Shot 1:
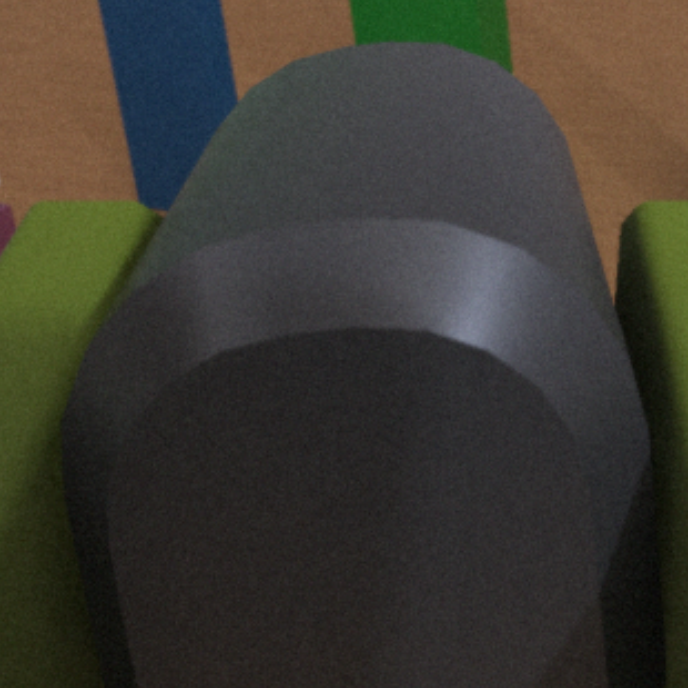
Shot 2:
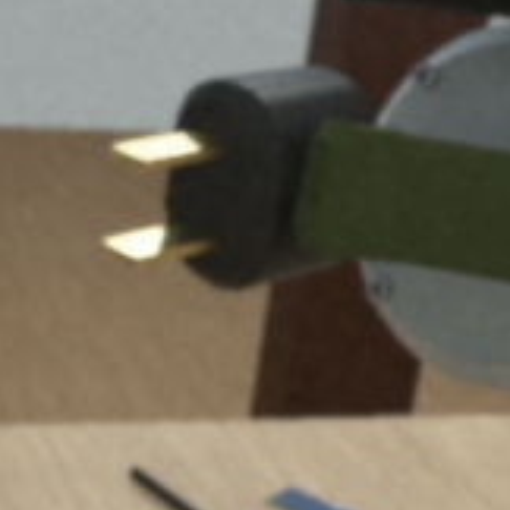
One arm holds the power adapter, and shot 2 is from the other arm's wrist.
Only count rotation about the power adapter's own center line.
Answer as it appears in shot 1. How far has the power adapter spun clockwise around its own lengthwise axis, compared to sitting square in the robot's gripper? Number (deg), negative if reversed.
-6
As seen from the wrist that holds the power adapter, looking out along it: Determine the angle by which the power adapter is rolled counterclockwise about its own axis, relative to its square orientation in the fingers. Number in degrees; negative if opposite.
6
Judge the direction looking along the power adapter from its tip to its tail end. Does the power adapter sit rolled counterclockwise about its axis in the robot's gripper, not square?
No
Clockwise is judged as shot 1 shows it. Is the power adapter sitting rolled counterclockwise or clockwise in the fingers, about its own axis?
Counterclockwise
